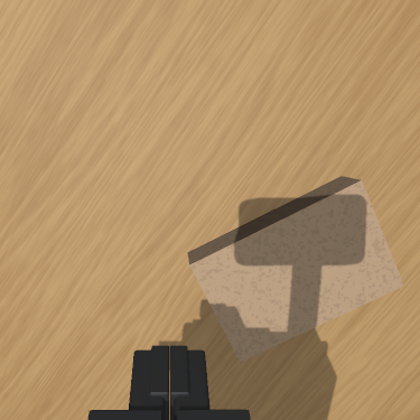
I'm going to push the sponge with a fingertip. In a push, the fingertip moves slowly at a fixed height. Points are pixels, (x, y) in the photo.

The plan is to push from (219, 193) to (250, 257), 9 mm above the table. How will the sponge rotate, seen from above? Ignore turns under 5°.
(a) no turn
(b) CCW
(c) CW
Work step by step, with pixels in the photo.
In the photo, it goes mostly down.
The center of mass is at (291, 268). Projected to the push's height, it's at (288, 265).
The push's line passes left of the center of mass.
Pushing down, left of the center of mass, turns it counterclockwise.
Answer: b
